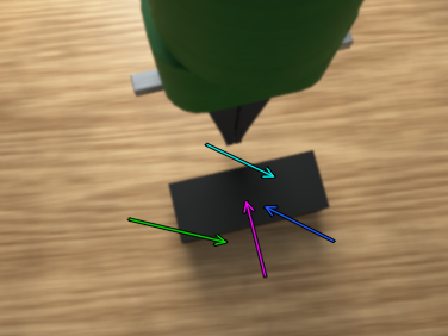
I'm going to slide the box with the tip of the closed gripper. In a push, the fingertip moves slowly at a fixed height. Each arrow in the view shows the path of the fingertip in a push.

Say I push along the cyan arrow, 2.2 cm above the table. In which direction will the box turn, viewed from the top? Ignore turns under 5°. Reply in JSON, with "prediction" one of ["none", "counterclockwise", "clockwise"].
{"prediction": "clockwise"}
